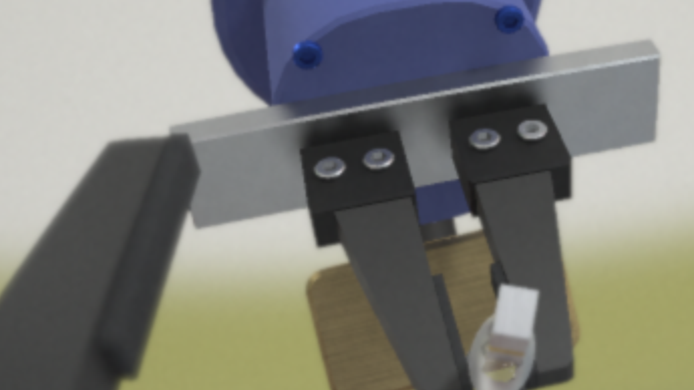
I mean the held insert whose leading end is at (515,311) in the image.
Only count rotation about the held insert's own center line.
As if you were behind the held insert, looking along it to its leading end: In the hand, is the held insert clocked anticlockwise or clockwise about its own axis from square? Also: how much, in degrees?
23° anticlockwise
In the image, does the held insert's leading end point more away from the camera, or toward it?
Toward
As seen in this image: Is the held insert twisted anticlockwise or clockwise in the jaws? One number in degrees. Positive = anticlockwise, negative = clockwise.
-23
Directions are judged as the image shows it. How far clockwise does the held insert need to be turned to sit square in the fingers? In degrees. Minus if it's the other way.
-23
